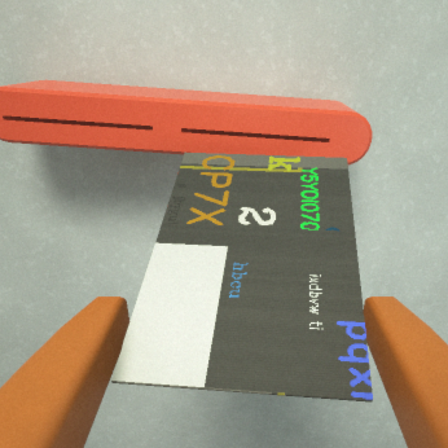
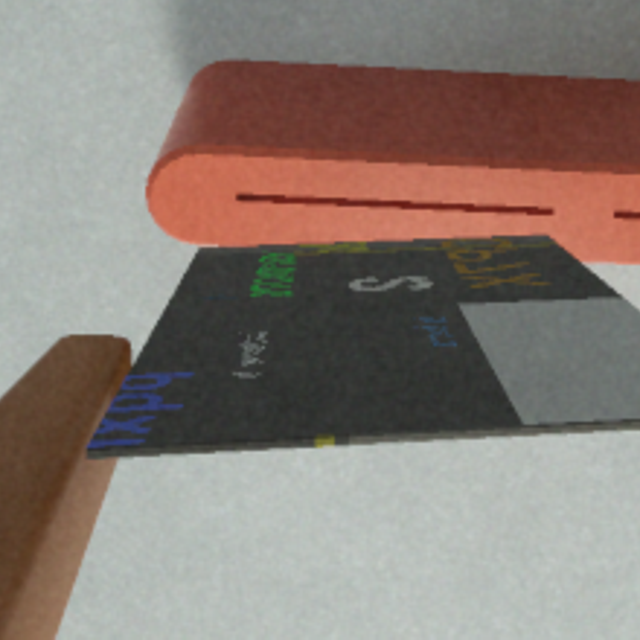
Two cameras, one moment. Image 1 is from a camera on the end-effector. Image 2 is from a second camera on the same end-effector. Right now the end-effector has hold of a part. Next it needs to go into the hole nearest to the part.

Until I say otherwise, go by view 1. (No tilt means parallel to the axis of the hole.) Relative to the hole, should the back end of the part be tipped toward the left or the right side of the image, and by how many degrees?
Toward the right side, 4 degrees
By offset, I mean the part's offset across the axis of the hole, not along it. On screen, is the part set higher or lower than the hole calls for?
lower
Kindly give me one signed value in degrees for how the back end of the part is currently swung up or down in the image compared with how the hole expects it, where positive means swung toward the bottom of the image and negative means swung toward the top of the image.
+21°
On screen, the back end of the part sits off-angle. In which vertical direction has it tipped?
Down
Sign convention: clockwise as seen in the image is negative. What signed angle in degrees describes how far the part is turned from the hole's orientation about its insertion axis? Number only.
4
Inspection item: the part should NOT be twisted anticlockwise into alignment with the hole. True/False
True
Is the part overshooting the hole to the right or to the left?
right
